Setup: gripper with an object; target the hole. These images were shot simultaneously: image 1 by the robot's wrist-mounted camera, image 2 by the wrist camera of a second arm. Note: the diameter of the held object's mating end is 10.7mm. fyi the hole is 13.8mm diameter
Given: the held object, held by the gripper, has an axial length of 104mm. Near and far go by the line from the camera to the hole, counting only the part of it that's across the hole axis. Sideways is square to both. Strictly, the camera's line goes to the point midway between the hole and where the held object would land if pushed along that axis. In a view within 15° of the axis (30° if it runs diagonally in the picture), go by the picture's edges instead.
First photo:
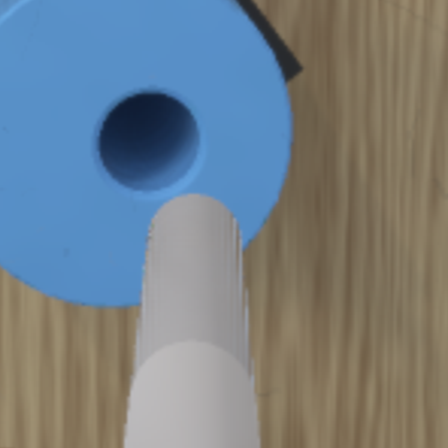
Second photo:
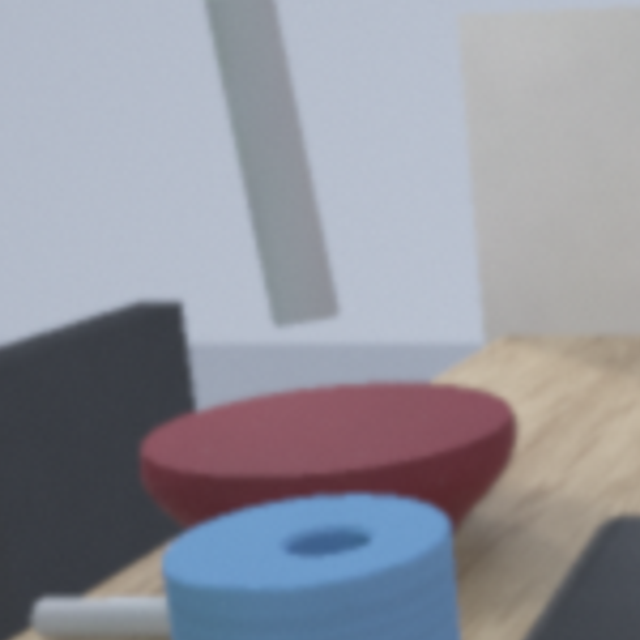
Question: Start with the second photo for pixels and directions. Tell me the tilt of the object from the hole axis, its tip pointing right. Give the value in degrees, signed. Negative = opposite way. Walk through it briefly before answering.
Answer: Tip at [307, 322]
30 mm back along its center line: [268, 137]
If it were straight, that would be at [286, 134]
The difference has a component of 18.3 px left
At about 6.58 px/mm, that's 18.3 / 6.58 = 2.8 mm
Its tail end leans asin(2.8 / 30) = 5° that way, so its tip points right
Answer: 5

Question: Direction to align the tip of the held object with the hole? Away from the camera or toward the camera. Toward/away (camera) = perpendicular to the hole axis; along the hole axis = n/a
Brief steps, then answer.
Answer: The second photo: tip at [307, 322], hole at [328, 539]
The first photo: tip at [194, 238], hole at [150, 144]
Let g be the gap along the axis, d the offset away from the second photo's camera, and s the offset to the right in the second photo
s ≈ 0.6 mm
In the second photo it looks 35.2 mm out along the axis: 0.95 g + 0.31 d = 35.2
In the first photo it looks 11.5 mm out along the axis: 0.34 g - 0.93 d - 0.09 s = 11.5
Solving: g = 36.7 mm, d = 1.0 mm
Answer: toward

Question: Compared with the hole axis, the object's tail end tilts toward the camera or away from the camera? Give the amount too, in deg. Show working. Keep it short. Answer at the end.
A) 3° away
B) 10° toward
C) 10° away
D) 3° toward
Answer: If it were straight, the object would be seen about 80° from end-on
It's seen about 90° from end-on
Its tail end leans 90 - 80 = 10° away from the camera, so its tip points toward the camera
Answer: C

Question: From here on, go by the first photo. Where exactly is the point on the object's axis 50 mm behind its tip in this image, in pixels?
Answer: [192, 398]

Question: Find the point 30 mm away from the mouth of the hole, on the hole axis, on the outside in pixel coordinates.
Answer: [184, 227]

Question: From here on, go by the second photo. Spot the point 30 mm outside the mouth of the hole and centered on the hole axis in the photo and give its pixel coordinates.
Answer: [308, 365]

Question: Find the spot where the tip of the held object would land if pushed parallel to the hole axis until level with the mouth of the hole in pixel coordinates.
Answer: [331, 537]

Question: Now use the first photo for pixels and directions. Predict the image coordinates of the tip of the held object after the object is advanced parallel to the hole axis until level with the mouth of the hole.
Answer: [150, 135]
